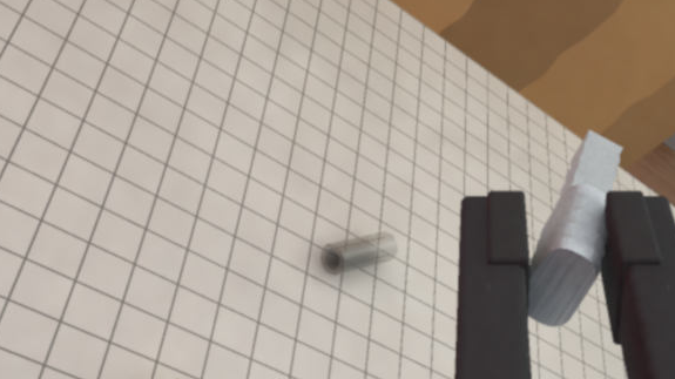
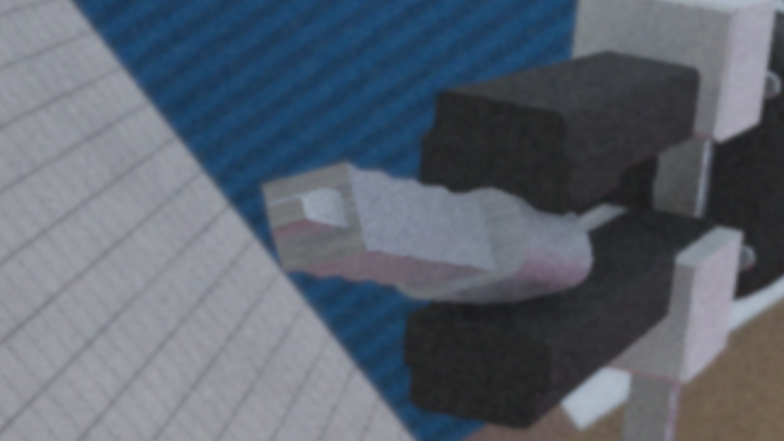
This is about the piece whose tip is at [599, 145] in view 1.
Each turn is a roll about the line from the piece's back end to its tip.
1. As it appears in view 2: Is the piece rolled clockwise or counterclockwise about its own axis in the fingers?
counterclockwise
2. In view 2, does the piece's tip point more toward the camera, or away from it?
toward
